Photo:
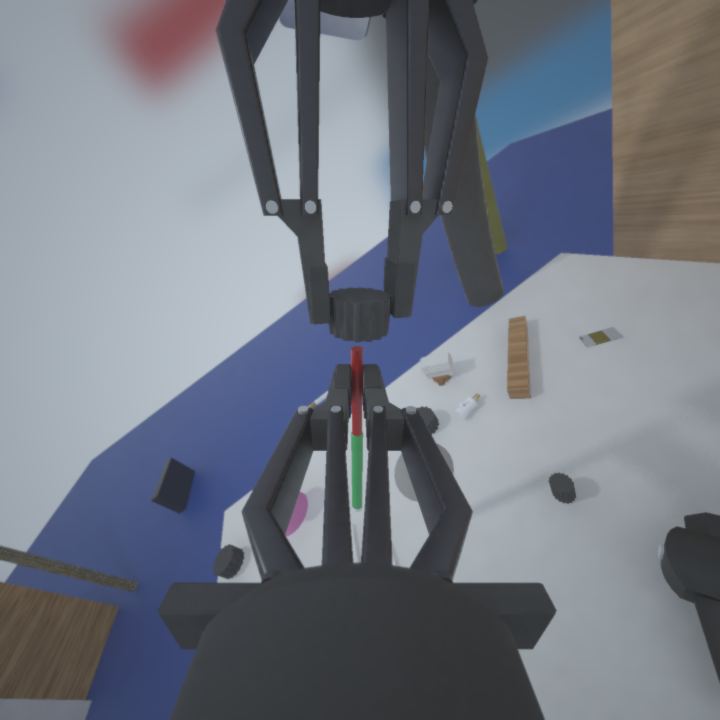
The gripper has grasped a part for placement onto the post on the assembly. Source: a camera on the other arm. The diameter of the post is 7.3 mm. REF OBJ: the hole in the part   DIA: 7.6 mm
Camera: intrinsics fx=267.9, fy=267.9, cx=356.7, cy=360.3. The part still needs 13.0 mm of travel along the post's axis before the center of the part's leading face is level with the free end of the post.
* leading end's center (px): (358, 330)
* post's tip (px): (357, 348)
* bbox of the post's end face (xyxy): [351, 345, 363, 351]
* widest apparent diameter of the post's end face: 12 px
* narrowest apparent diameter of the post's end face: 5 px
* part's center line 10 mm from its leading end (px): (359, 312)
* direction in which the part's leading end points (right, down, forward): [-0.03, 0.88, 0.47]
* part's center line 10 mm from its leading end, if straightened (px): (358, 312)
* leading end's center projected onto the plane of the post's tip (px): (358, 351)
